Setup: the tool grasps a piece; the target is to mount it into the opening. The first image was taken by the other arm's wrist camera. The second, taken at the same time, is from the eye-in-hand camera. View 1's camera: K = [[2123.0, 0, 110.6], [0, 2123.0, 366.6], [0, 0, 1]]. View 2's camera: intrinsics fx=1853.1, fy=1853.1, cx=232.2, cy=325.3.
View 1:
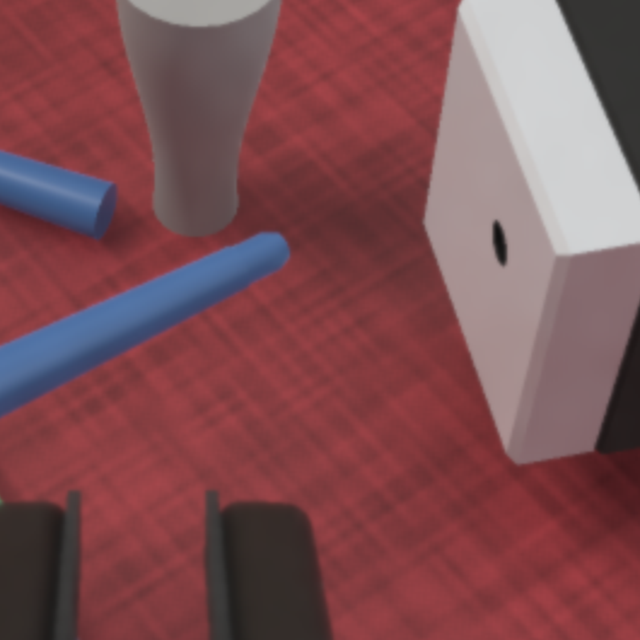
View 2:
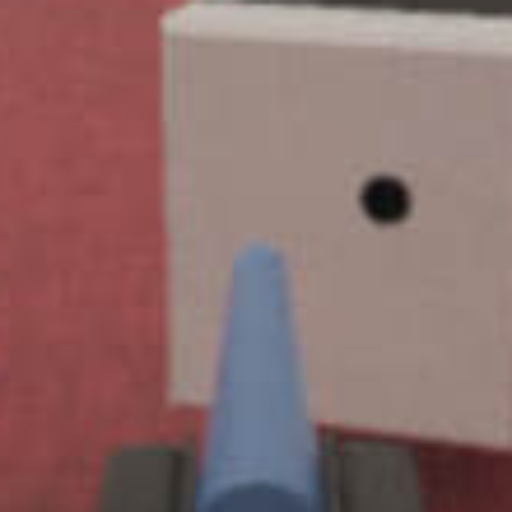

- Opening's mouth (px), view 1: (499, 243)
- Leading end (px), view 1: (282, 246)
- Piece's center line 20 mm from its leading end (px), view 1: (137, 315)
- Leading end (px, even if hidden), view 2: (260, 265)
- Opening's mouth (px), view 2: (385, 200)
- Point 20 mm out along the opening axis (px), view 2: (326, 260)
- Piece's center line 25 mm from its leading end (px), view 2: (260, 362)
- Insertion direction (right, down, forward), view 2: [0.35, -0.33, 0.88]
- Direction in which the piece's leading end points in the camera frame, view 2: [0.01, -0.33, 0.94]
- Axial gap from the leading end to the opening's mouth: 25 mm
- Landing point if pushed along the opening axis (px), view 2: (343, 189)
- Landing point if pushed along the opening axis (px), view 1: (489, 210)

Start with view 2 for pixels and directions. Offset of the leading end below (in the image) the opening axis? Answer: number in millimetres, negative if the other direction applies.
-1

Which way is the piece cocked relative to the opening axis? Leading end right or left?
Left

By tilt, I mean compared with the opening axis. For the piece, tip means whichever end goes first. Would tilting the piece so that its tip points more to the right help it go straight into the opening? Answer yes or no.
yes
